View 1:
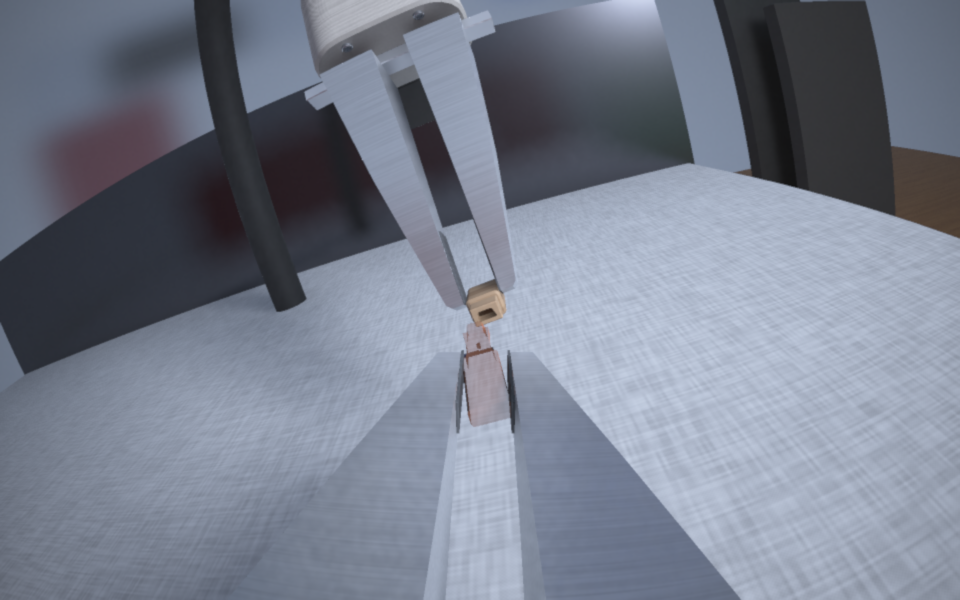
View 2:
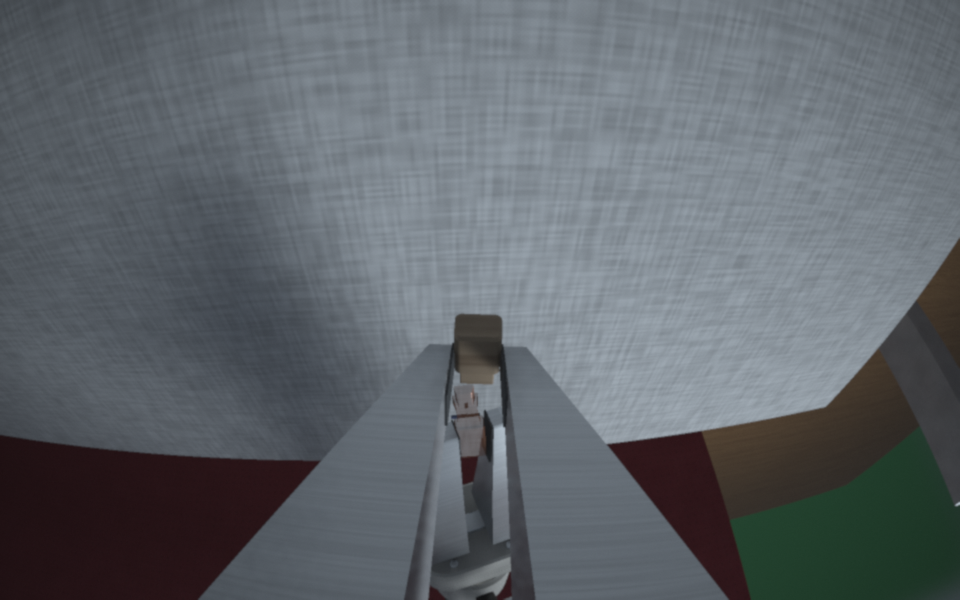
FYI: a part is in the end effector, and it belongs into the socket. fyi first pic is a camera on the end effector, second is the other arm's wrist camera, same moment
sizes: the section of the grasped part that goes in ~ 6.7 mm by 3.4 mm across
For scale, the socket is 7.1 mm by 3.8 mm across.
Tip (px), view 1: (474, 326)
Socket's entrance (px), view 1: (486, 314)
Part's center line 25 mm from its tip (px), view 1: (481, 360)
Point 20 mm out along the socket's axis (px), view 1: (486, 336)
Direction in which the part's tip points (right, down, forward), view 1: [-0.08, -0.36, 0.93]
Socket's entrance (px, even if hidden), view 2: (476, 375)
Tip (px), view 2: (463, 389)
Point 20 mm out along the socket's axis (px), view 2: (475, 408)
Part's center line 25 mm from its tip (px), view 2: (468, 422)
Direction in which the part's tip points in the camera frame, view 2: [-0.05, -0.64, -0.76]
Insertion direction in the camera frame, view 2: [0.02, -0.70, -0.72]
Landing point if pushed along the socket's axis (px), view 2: (463, 375)
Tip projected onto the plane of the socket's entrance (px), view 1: (475, 318)
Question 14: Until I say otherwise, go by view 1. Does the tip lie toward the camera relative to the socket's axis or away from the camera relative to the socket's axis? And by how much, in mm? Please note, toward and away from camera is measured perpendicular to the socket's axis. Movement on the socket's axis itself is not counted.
Away, 1.6 mm
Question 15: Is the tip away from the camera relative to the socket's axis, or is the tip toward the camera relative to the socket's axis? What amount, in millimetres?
Away, 1.6 mm
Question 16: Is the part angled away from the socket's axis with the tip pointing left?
Yes
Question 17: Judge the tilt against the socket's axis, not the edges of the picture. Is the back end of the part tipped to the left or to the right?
right
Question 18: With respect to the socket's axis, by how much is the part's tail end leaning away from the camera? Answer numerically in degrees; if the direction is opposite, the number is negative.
2
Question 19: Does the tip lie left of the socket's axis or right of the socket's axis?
Left
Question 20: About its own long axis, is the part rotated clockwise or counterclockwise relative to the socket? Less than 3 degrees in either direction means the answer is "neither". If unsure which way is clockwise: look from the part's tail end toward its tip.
Clockwise
